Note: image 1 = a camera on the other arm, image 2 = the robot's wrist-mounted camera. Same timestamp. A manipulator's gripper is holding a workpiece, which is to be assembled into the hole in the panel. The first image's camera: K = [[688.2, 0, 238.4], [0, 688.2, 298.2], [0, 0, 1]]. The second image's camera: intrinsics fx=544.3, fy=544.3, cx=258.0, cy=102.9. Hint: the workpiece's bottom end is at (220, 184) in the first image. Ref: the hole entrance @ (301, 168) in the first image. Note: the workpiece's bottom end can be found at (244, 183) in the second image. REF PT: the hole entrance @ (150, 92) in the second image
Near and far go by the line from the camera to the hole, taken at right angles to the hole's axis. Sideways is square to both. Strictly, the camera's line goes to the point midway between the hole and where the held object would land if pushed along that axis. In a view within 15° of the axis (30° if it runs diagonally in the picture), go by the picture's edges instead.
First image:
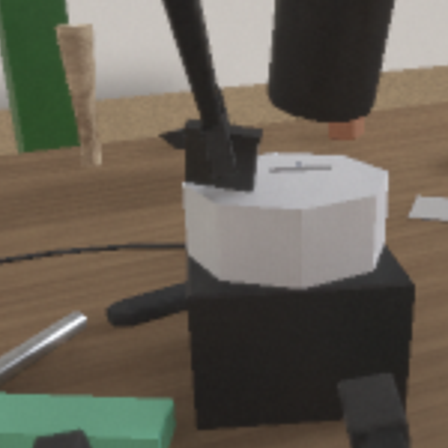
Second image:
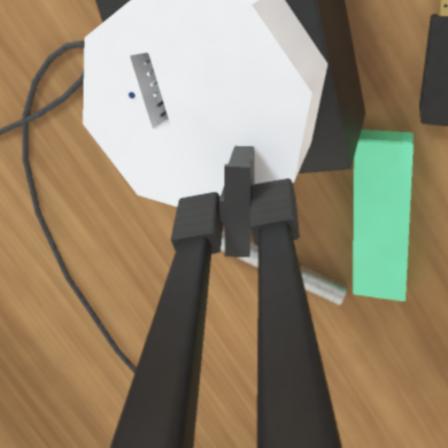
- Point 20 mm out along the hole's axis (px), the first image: (301, 107)
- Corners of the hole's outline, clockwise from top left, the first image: (268, 168), (331, 164), (334, 169), (270, 172)
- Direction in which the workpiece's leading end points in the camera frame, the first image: [-0.07, 0.78, 0.62]
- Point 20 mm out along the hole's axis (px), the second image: (111, 121)
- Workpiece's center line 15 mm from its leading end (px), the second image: (238, 206)
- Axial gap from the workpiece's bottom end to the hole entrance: 2.1 mm
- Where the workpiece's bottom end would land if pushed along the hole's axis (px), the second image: (246, 179)
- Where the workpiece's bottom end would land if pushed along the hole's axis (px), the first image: (220, 190)

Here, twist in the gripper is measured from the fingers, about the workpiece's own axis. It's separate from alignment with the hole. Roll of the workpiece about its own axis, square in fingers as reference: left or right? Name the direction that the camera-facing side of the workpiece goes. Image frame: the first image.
Left

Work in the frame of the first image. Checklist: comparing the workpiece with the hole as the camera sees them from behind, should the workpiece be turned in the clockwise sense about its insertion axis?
No

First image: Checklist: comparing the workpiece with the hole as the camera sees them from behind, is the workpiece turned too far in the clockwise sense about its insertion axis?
Yes

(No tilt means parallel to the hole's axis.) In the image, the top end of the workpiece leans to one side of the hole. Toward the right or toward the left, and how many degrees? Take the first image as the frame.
Toward the right, 7°

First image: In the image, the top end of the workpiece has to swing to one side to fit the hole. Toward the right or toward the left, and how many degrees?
Toward the left, 7°

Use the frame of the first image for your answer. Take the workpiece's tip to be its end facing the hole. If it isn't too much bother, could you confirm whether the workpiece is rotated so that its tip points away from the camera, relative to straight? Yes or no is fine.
Yes

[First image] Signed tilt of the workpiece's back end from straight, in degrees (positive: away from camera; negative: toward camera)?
-13°

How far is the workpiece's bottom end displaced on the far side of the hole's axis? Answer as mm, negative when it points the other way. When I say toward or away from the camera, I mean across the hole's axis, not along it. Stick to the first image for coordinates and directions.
-22.7

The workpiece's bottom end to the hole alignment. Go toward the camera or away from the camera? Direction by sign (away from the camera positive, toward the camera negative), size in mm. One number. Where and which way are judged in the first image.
22.7

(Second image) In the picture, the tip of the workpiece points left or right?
left

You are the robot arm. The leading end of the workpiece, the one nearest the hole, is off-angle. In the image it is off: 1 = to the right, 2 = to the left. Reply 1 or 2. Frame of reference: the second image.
2

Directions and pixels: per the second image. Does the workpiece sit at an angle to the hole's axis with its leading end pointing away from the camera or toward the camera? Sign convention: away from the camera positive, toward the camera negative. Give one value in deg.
14

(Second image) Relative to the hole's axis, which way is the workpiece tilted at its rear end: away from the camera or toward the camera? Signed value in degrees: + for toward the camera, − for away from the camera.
14

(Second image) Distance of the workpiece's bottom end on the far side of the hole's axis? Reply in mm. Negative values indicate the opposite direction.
0.4

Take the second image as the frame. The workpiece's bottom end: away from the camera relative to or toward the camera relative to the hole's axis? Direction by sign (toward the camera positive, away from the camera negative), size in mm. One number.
-0.4
